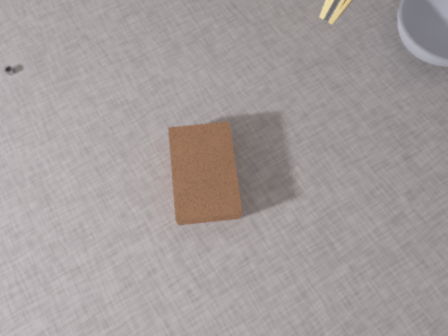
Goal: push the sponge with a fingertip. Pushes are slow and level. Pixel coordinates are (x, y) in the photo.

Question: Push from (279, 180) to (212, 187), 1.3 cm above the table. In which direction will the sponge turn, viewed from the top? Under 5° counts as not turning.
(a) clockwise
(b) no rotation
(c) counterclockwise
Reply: a
